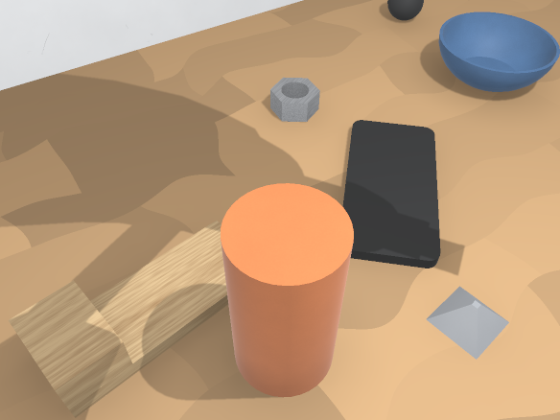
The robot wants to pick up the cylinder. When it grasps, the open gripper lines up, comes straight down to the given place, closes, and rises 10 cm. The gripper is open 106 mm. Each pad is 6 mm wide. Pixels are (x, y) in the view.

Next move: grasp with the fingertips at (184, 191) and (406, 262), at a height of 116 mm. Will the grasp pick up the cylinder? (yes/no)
no
